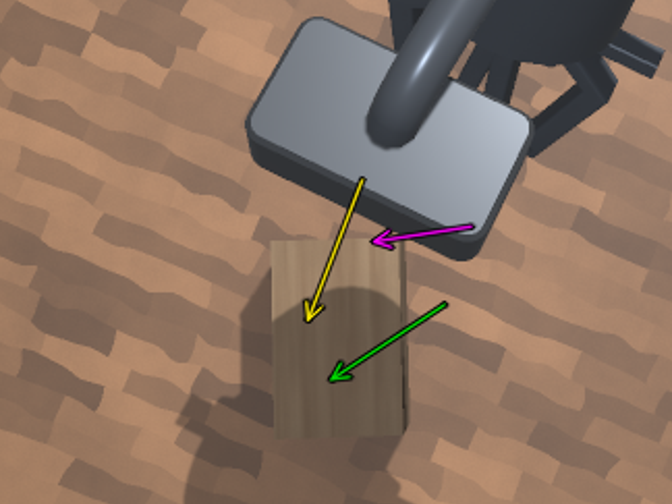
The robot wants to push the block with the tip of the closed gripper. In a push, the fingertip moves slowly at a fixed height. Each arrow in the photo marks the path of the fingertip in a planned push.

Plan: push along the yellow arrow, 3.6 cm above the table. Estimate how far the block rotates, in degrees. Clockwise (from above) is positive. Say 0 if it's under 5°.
-12
